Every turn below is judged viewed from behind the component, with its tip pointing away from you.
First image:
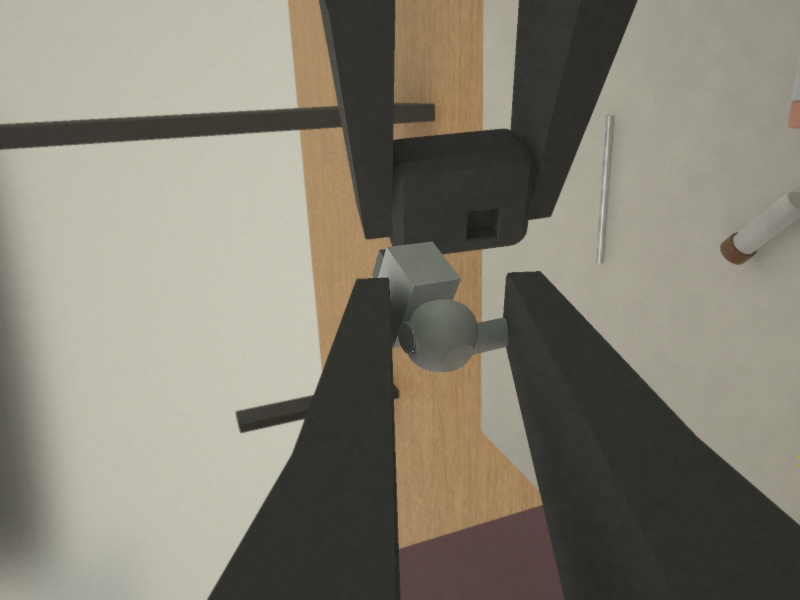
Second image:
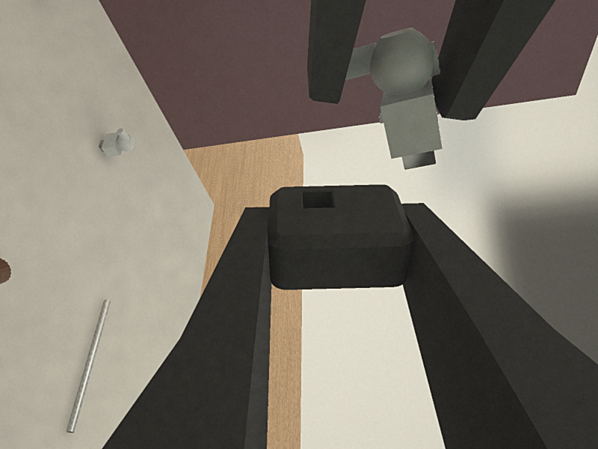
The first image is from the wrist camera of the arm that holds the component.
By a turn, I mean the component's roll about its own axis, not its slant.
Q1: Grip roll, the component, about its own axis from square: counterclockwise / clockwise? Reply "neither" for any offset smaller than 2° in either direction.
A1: Clockwise
